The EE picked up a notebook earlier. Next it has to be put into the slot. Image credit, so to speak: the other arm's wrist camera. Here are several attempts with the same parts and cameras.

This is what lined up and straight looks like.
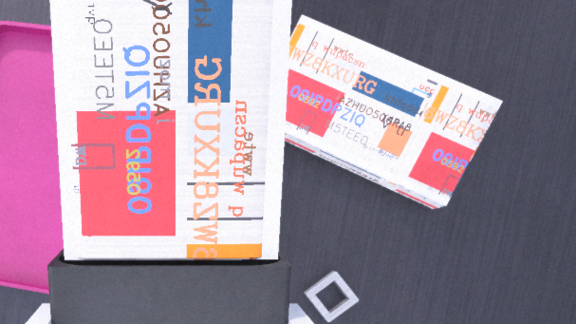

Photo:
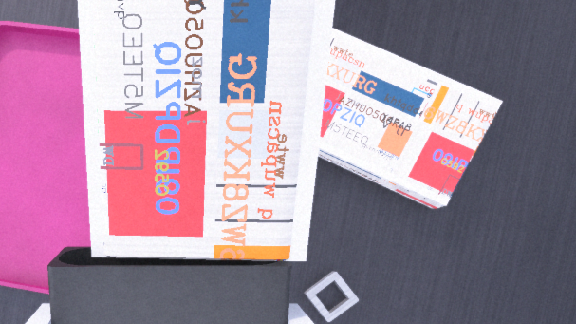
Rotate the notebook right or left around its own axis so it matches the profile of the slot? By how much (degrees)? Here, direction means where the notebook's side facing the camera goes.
Right, 3°
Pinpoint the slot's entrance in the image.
(168, 255)
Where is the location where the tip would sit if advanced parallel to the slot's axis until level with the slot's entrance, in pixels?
(195, 255)

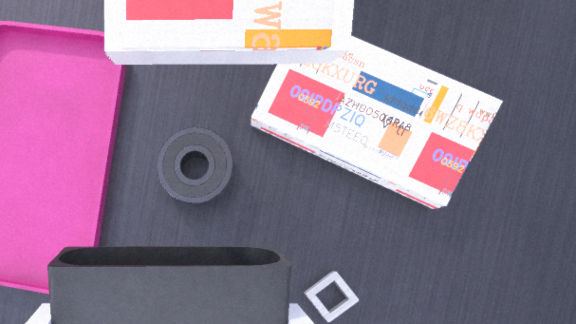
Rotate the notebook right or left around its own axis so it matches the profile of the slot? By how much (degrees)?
Right, 2°
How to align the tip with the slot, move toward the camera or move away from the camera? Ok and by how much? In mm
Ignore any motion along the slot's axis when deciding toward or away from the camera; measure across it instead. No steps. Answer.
Away, 3.2 mm
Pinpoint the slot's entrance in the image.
(168, 255)
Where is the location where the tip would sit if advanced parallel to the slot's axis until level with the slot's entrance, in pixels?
(216, 258)

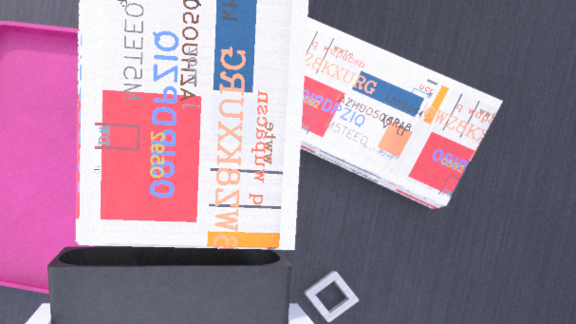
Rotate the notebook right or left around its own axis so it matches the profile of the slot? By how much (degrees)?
Left, 10°
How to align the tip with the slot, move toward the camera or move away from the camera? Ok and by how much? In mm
Away, 3.7 mm
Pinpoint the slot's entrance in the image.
(168, 255)
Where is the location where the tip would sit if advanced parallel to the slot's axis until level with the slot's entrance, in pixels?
(181, 258)

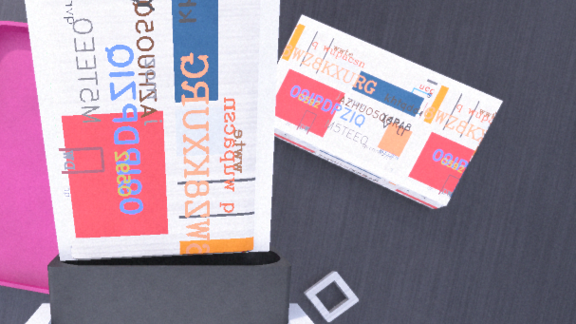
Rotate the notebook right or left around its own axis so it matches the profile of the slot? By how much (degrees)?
Left, 1°
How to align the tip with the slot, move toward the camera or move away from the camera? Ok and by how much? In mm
Toward, 2.9 mm
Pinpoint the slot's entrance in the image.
(168, 255)
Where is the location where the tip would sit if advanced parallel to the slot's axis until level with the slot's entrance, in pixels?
(162, 253)

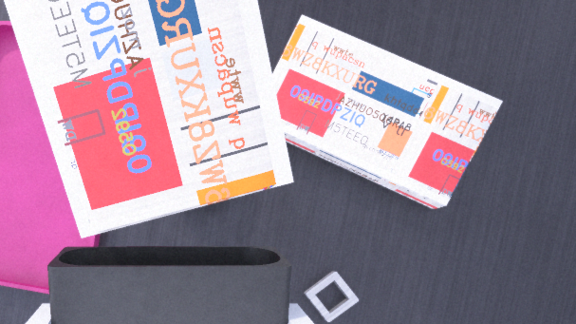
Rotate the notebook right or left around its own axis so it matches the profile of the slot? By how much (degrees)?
Right, 2°
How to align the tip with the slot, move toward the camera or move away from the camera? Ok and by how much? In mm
Away, 0.1 mm
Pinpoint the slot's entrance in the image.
(168, 255)
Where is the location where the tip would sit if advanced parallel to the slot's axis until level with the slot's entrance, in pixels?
(182, 255)
